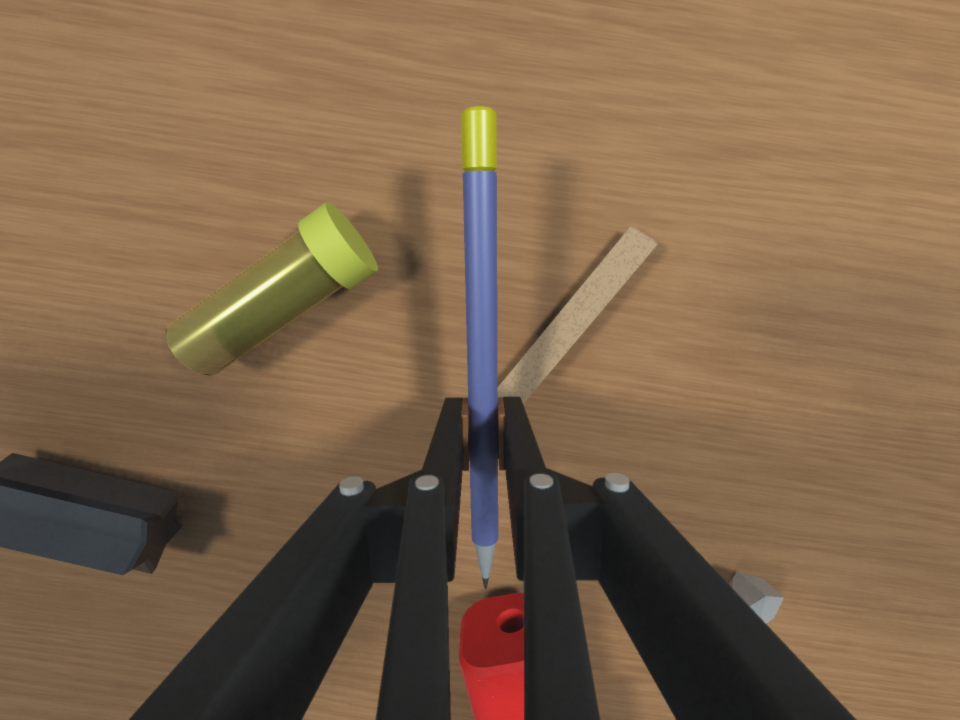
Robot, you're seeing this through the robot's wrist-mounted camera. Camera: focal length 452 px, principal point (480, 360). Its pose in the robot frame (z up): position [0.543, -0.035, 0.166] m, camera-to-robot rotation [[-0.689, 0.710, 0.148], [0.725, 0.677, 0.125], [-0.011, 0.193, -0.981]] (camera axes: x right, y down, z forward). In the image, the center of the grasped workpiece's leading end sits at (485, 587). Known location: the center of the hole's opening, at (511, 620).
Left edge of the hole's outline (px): (498, 623)

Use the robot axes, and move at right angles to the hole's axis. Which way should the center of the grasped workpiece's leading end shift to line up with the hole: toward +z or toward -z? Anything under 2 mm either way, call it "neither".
-z

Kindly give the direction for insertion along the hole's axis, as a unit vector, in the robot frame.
[0.56, 0.83, 0.00]

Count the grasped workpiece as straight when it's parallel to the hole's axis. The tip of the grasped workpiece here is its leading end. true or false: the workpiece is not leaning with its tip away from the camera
false

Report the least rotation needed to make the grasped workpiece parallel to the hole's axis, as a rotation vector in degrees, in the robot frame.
[4, -3, 11]
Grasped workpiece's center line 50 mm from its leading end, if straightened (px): (454, 456)

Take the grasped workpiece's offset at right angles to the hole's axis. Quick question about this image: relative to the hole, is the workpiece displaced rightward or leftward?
It's displaced leftward.

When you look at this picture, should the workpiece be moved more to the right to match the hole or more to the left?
right
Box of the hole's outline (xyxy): [498, 610, 524, 630]
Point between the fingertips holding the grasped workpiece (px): (483, 423)
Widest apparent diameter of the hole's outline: 26 px
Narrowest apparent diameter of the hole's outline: 20 px
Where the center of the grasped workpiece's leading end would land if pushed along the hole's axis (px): (496, 632)
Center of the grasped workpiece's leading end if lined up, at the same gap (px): (501, 576)
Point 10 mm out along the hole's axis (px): (506, 596)

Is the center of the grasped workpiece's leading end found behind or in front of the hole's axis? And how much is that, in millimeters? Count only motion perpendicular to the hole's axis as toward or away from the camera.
In front, 3 mm

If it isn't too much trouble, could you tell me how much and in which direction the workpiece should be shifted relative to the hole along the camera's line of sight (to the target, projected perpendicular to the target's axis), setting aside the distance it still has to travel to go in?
3 mm away from the camera
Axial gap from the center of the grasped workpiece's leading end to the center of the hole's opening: 18 mm

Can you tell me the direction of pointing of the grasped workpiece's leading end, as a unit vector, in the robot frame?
[0.71, 0.70, -0.09]
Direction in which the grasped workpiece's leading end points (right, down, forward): [0.02, 0.96, 0.28]
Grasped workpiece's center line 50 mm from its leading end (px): (483, 459)
